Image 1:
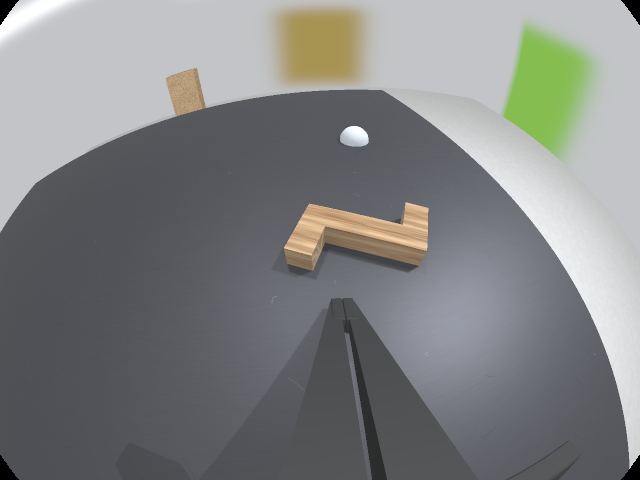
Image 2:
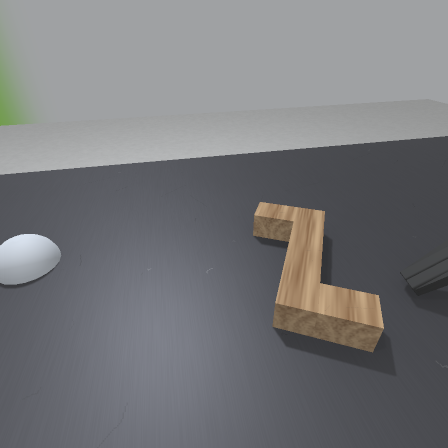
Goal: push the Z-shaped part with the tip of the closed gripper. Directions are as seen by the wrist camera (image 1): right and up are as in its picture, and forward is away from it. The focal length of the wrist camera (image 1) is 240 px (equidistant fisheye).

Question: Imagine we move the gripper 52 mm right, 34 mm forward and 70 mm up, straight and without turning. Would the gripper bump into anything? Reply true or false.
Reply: true

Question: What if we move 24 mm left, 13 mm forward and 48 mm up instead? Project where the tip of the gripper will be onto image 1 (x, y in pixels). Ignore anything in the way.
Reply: [304, 227]

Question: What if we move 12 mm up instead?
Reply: [342, 286]

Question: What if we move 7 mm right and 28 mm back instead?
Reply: [360, 318]

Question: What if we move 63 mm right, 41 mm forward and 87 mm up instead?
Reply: [412, 182]
